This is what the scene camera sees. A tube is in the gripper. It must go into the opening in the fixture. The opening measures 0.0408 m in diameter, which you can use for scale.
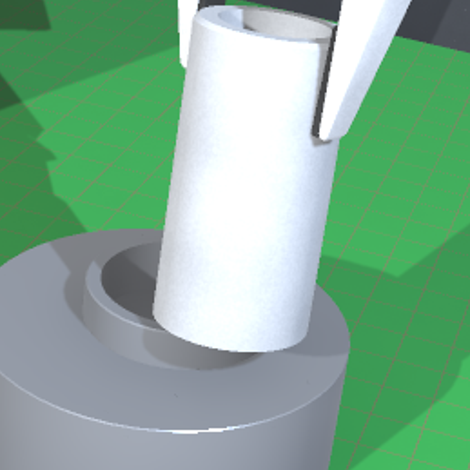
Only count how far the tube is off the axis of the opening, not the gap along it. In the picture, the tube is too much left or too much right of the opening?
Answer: Too much right
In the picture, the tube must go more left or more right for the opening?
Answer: More left
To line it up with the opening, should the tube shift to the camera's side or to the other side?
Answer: the other side
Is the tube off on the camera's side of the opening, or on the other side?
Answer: the camera's side
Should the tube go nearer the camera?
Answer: No
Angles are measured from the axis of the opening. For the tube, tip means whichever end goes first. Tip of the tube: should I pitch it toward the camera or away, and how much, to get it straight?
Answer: Away, 9°
